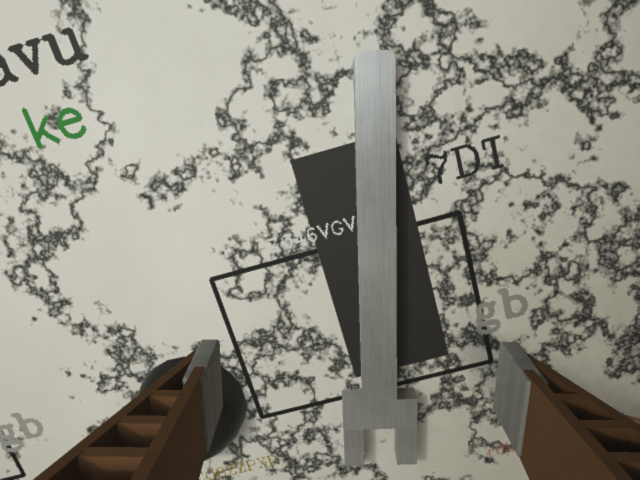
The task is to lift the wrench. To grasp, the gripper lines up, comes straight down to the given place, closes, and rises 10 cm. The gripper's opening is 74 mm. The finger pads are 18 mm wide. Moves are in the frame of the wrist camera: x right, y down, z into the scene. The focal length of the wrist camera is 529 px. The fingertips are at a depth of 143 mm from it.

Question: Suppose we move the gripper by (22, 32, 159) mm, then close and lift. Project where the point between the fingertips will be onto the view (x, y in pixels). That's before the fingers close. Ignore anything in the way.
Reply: (376, 360)

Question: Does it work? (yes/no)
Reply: yes
